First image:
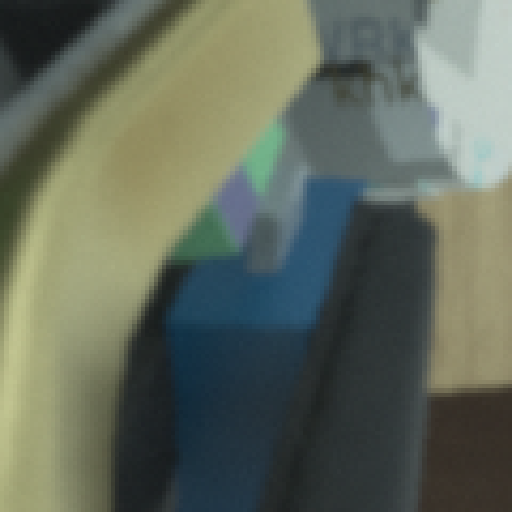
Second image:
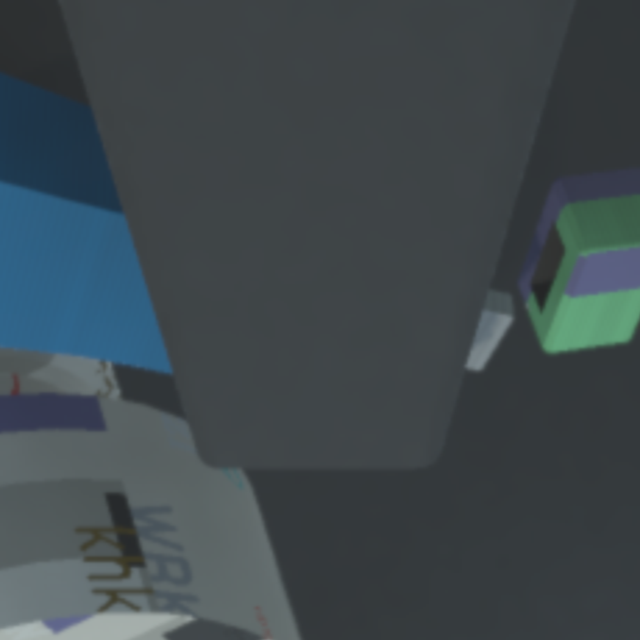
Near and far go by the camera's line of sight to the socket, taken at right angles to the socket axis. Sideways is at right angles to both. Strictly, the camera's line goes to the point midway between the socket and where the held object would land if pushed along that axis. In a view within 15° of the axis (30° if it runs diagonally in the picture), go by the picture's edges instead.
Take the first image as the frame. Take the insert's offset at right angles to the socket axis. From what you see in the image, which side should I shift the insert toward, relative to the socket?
The left
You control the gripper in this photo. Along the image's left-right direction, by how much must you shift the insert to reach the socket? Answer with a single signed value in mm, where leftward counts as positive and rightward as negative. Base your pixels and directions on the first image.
+3.5 mm
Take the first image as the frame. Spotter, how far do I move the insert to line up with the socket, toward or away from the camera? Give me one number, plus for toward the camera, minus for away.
+1.7 mm
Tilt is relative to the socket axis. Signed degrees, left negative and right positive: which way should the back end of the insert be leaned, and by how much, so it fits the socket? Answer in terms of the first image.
+19°
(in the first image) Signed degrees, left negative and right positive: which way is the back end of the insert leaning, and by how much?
-19°
